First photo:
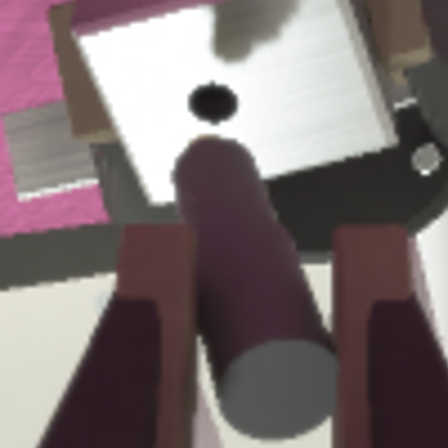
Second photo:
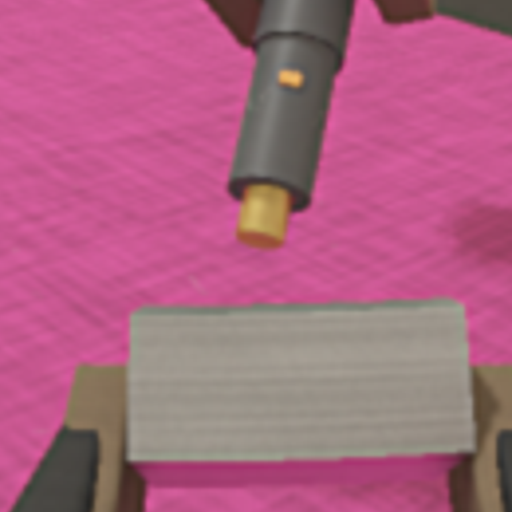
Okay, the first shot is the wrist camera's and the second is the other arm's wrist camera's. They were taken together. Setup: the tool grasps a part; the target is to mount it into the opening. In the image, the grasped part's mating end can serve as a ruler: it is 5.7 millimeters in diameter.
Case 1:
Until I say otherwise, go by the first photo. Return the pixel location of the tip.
(207, 152)
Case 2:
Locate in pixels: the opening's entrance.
(212, 103)
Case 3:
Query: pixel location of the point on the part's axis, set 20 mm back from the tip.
(233, 238)
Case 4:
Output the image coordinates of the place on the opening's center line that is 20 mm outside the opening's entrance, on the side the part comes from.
(206, 203)
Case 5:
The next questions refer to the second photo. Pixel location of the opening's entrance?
(263, 330)
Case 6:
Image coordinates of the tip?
(259, 240)
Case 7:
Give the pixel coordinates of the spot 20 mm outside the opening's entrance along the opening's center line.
(259, 160)
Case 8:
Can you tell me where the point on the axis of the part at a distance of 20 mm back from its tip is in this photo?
(291, 88)
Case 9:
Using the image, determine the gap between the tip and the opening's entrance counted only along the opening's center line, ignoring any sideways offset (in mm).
10.5
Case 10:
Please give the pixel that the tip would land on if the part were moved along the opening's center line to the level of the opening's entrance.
(261, 331)
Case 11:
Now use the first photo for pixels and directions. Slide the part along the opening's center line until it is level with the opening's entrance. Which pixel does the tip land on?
(210, 101)
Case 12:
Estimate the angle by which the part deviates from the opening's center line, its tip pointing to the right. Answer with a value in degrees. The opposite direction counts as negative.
-10
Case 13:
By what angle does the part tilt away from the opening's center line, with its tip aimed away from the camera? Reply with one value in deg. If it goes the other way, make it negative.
10
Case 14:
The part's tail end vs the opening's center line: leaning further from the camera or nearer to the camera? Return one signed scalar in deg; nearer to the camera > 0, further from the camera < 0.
10
